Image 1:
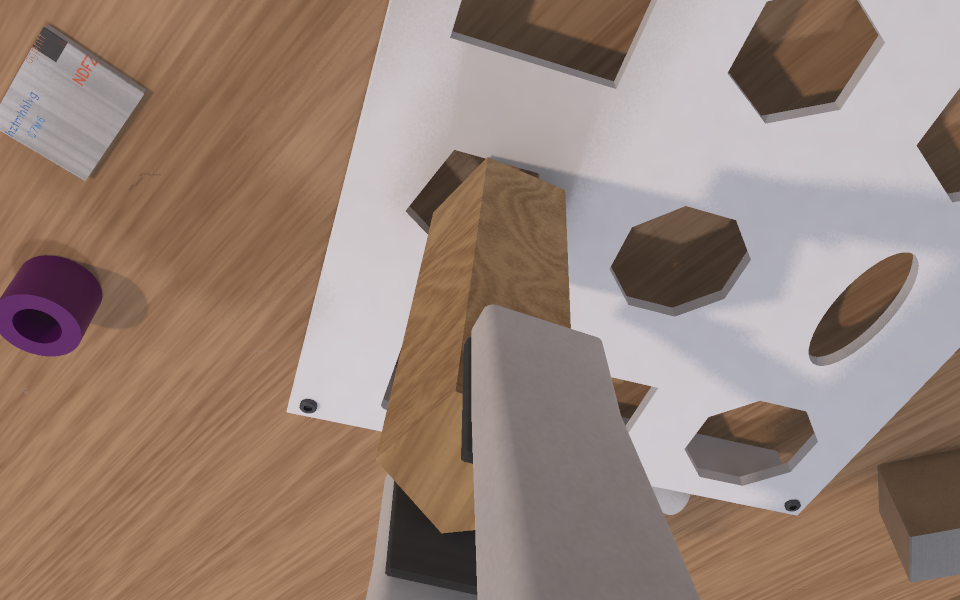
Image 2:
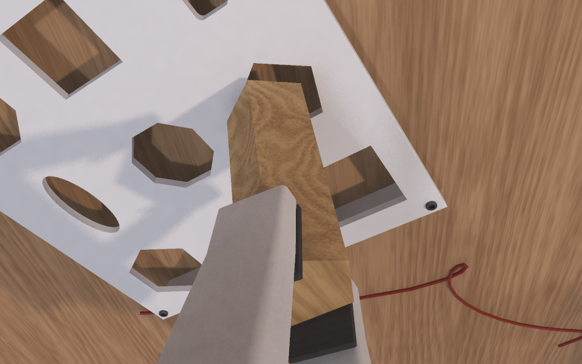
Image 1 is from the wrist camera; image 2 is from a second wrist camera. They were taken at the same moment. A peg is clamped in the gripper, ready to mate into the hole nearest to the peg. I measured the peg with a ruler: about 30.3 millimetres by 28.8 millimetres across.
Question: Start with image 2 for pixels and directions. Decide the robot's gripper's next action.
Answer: Tilt the peg's back end 7 deg to the left, pivoting on its tip. Turn it 5 deg anticlockwise, as seen from its back end. Move the peg 3.7 mm to the right and 4.1 mm toward the viewer. Then slide it straight in.
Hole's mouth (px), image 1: (478, 210)
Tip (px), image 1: (502, 220)
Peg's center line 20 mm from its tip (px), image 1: (498, 267)
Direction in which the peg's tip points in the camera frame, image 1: [0.06, -0.57, 0.82]
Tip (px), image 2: (269, 112)
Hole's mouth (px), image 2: (280, 98)
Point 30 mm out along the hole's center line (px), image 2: (279, 150)
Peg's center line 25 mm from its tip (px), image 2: (277, 156)
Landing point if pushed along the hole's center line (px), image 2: (270, 107)
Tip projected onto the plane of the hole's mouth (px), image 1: (502, 212)

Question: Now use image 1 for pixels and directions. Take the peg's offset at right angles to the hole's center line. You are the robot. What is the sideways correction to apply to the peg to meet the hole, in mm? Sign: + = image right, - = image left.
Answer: -5.5 mm

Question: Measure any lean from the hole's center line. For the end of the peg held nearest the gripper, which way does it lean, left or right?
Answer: left
